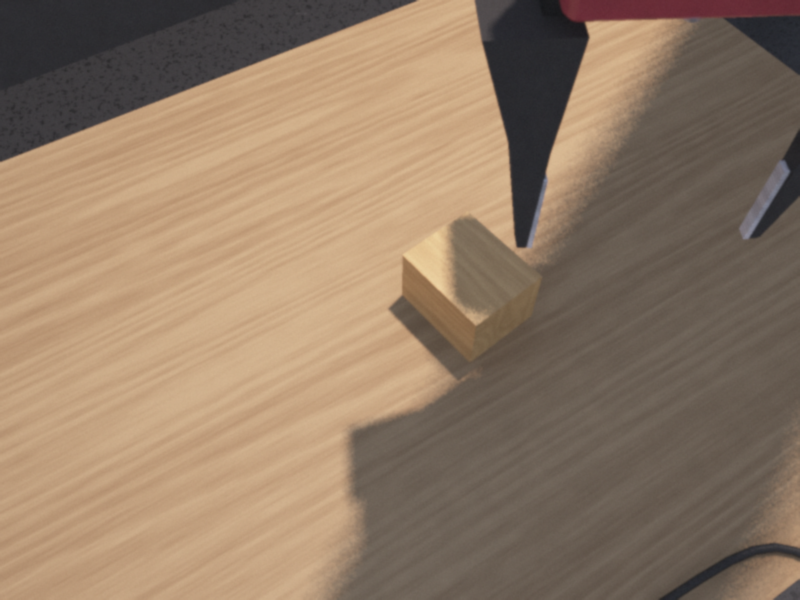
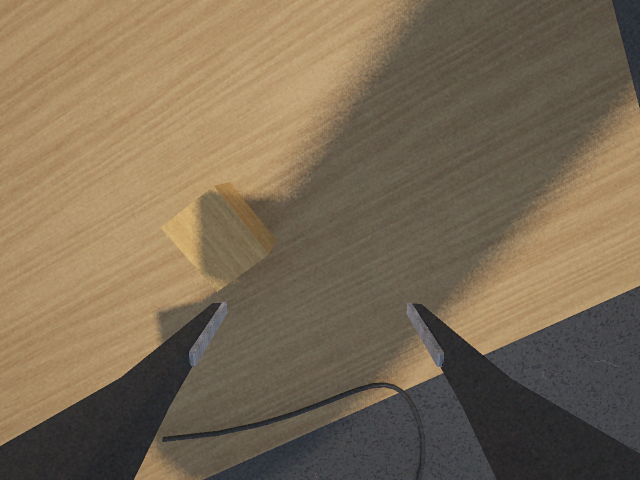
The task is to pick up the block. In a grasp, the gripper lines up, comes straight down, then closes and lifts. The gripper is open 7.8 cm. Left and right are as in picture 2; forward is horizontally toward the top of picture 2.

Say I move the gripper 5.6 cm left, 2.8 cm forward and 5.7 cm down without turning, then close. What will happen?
It's held firmly, and lifts cleanly.

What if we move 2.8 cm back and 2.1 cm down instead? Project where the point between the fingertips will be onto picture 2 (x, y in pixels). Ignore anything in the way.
[317, 337]

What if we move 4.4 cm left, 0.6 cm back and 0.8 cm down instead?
[221, 311]

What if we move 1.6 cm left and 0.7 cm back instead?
[280, 322]

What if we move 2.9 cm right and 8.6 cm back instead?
[375, 463]

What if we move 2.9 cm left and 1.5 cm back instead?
[253, 337]

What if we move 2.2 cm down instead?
[317, 286]

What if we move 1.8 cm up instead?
[316, 329]

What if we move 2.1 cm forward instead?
[317, 260]
